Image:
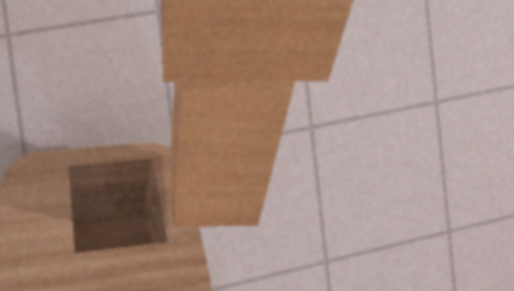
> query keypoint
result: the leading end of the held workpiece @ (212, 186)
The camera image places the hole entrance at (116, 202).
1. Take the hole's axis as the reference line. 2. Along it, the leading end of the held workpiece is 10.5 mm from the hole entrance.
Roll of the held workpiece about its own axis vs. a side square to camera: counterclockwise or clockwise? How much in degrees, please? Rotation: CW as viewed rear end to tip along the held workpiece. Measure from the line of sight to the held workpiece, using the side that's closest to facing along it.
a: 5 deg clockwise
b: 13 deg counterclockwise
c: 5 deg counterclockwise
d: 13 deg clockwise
b
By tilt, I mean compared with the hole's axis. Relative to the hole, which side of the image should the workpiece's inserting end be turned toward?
Left
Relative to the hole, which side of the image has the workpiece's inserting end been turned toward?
Right
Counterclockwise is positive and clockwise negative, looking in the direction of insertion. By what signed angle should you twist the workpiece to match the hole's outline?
+8°
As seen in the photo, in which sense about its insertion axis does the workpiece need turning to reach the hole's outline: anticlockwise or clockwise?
anticlockwise
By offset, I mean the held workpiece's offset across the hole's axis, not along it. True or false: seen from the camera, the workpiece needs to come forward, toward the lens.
True
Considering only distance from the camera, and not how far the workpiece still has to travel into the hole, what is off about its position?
It is too far from the camera
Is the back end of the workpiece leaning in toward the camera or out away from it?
toward
